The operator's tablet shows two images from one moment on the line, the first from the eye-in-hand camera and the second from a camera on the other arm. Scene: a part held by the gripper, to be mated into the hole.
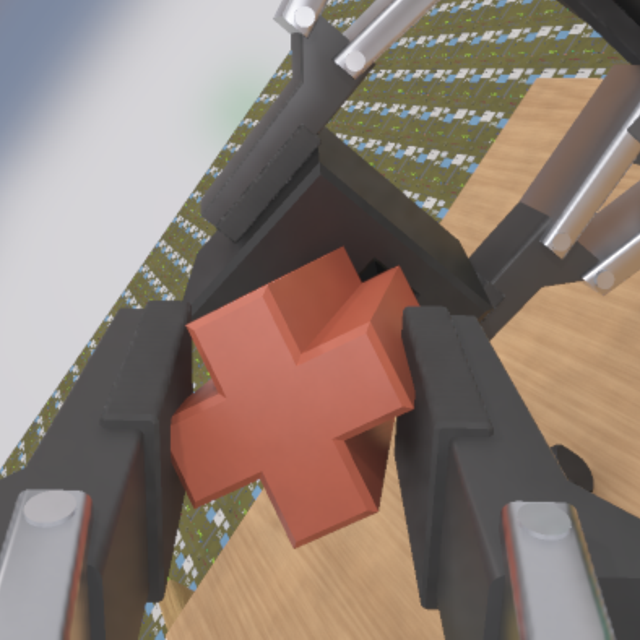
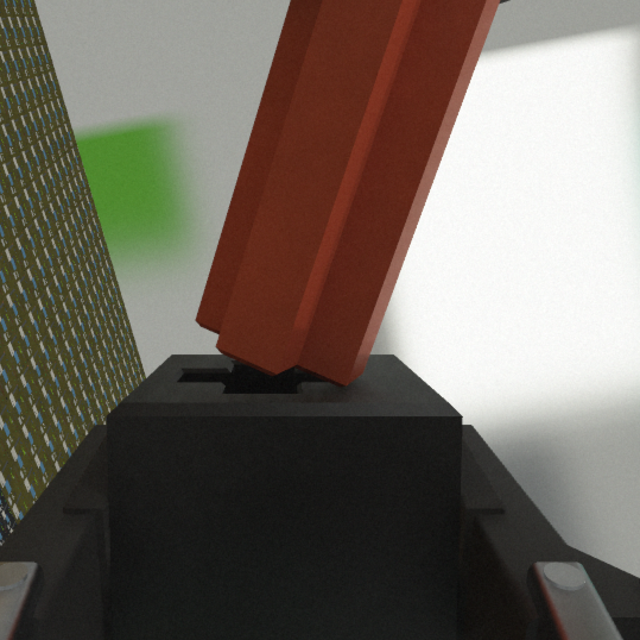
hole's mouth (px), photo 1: (349, 325)
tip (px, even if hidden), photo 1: (350, 316)
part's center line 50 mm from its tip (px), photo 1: (323, 356)
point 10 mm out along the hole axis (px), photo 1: (352, 345)
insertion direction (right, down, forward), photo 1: [0.02, -0.30, 0.95]
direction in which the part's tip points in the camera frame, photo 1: [0.17, 0.00, 0.99]
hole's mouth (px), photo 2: (262, 374)
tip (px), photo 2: (277, 352)
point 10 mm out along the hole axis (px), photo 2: (261, 320)
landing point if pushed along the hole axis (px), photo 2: (277, 378)
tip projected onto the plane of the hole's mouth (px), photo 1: (349, 308)

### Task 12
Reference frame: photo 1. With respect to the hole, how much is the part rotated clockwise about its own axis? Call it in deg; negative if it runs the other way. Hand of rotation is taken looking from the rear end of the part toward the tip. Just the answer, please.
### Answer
21

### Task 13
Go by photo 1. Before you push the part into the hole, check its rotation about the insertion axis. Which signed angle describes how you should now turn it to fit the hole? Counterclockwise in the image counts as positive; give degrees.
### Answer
+21°

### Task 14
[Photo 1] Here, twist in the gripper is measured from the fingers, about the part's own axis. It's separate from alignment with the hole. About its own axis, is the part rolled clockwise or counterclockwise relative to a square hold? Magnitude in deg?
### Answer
counterclockwise, 28°

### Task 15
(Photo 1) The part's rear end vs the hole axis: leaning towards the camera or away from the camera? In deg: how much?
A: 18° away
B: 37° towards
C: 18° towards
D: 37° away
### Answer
C

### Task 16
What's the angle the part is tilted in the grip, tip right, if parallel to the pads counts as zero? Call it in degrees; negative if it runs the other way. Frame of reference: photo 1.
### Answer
9

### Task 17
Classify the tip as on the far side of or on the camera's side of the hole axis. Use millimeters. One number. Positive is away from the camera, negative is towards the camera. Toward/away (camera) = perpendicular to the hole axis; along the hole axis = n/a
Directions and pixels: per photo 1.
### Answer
-4.3

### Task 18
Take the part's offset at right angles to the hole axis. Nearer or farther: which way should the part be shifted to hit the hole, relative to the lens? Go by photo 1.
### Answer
Farther

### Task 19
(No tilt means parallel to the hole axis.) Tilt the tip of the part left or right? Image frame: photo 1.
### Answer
Left

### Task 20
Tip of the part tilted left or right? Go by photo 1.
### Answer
Right
